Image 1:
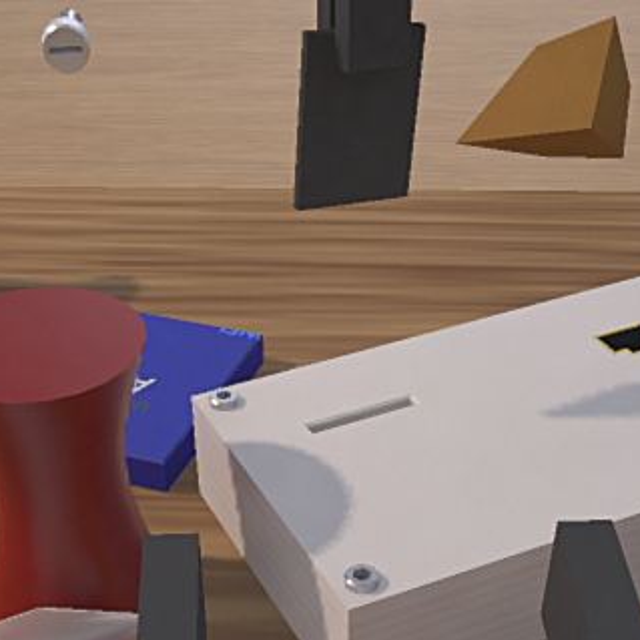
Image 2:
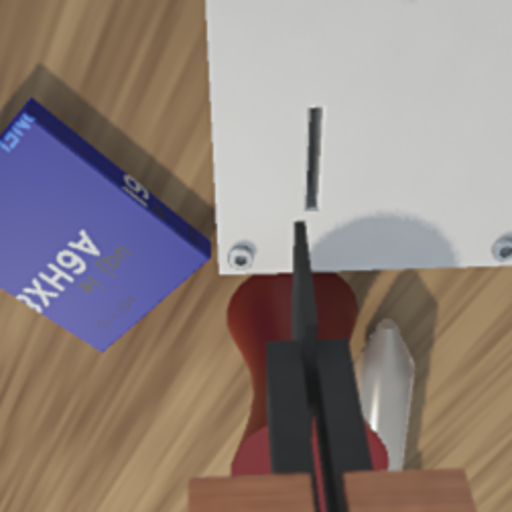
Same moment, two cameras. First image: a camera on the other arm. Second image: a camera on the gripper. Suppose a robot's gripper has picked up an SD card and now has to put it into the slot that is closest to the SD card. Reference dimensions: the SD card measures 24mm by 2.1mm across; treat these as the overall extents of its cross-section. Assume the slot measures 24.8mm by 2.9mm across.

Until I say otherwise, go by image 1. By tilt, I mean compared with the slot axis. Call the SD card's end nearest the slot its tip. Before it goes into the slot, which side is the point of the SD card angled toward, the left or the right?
It's angled toward the left.

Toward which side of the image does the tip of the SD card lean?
Left

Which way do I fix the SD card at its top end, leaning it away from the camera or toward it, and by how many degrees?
Toward the camera, 4°

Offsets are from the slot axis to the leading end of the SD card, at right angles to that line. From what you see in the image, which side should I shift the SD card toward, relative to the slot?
The right

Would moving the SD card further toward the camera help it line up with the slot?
Yes
